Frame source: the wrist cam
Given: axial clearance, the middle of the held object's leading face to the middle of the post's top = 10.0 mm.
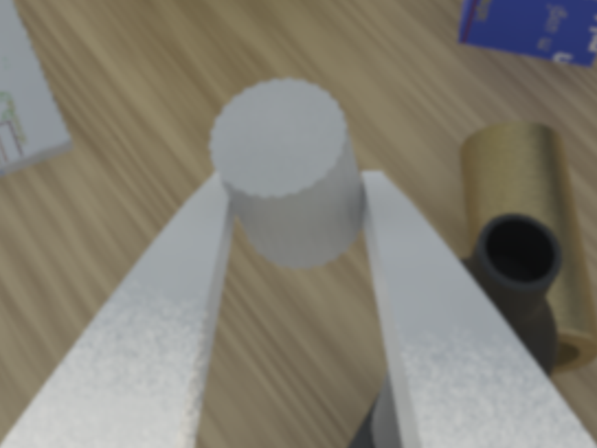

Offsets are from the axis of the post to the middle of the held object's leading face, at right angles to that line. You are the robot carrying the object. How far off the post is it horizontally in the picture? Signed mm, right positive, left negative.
-34.8 mm

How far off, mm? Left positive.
34.8 mm

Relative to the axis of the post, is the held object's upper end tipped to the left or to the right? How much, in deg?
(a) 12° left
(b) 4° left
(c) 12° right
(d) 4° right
a

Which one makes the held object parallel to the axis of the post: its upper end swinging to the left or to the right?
right

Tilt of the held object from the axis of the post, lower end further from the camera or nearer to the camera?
further

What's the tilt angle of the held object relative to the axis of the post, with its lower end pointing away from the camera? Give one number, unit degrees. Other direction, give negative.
4

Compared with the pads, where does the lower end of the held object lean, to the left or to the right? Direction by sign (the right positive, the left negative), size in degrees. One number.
10

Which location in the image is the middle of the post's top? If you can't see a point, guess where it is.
x=520, y=250

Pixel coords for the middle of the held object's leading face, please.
x=304, y=211

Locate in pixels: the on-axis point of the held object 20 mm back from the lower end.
x=280, y=144

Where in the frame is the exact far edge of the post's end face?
x=527, y=214

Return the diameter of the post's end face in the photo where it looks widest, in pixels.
89 px

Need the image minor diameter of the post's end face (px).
74 px

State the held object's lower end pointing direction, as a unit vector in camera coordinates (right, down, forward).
[0.18, 0.62, 0.76]

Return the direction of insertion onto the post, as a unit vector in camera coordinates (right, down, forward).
[-0.05, 0.64, 0.77]

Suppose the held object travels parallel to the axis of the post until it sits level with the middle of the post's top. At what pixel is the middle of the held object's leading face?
x=301, y=240

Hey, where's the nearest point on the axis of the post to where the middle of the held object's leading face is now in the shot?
x=533, y=221

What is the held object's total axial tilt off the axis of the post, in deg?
13°
